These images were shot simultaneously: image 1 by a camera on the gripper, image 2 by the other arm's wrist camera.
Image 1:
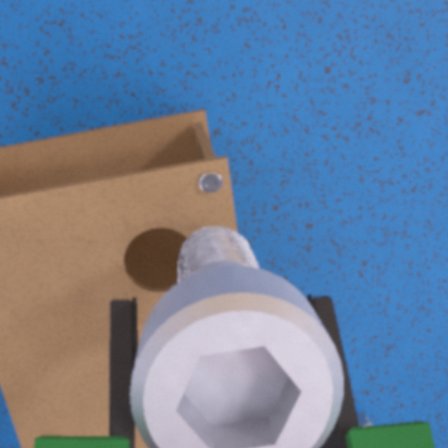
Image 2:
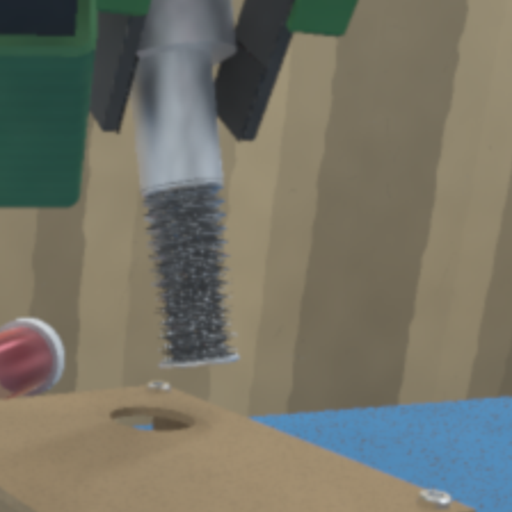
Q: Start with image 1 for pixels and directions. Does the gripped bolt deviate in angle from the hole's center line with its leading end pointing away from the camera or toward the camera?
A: away
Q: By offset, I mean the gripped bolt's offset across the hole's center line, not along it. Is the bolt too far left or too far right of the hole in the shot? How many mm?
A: Right, 14.9 mm
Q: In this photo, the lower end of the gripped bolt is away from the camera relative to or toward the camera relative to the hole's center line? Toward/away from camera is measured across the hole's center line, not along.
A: toward
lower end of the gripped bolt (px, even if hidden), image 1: [215, 261]
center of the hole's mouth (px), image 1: [159, 260]
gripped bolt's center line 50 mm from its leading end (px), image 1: [225, 317]
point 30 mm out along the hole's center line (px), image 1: [166, 316]
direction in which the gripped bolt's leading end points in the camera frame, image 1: [0.15, -0.11, 0.98]
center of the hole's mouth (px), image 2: [152, 418]
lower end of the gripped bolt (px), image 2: [199, 364]
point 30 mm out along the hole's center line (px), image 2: [163, 292]
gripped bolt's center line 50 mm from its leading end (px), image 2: [178, 154]
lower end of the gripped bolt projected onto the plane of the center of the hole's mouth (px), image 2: [194, 409]
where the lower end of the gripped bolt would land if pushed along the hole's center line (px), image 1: [210, 242]
